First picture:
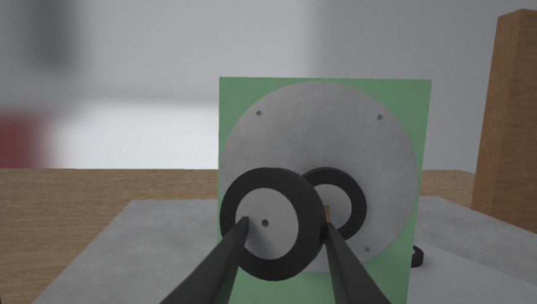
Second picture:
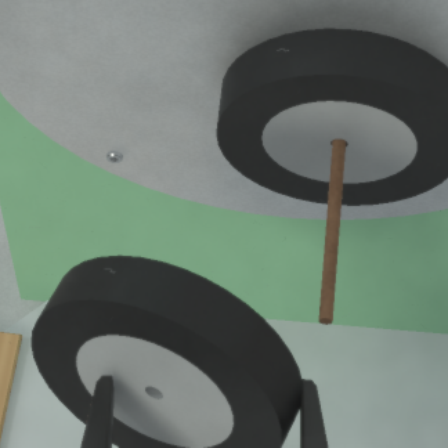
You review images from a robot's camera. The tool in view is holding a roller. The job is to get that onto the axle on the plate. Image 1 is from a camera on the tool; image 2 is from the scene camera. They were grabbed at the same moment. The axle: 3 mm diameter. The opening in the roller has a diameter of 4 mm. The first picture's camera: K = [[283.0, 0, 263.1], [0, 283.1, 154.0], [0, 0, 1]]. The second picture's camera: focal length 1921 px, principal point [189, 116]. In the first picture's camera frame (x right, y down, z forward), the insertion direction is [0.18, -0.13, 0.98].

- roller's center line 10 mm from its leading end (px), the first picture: [267, 222]

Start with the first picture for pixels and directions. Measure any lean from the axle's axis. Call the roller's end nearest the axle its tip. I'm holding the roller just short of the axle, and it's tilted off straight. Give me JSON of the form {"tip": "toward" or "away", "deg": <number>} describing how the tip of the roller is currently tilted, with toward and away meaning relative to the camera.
{"tip": "away", "deg": 9}

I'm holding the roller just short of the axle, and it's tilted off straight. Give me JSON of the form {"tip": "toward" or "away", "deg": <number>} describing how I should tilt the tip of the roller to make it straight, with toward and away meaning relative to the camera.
{"tip": "toward", "deg": 9}

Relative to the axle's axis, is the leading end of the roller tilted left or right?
right
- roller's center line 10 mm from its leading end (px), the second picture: [159, 382]
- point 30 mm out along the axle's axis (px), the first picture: [333, 258]
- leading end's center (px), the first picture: [275, 219]

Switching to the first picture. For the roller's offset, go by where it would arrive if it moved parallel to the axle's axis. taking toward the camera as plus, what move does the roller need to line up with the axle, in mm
-8.6 mm

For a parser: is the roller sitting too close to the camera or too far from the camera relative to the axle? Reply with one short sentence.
It is too close to the camera.
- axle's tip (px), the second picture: [325, 321]

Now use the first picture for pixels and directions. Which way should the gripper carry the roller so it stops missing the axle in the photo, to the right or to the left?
It should carry it to the right.

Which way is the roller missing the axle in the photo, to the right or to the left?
It's missing it to the left.
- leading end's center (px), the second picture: [179, 345]
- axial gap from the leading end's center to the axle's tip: 13.3 mm
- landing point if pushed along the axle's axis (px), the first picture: [278, 211]
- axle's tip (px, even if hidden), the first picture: [329, 232]
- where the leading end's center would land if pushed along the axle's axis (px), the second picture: [186, 288]

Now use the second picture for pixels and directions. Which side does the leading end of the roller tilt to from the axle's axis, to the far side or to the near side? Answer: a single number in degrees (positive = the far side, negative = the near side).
9

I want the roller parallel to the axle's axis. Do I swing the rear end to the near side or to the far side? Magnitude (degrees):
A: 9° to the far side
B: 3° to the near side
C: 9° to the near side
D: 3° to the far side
A

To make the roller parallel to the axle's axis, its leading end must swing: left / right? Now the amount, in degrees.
left, 18°

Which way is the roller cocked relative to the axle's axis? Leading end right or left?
right
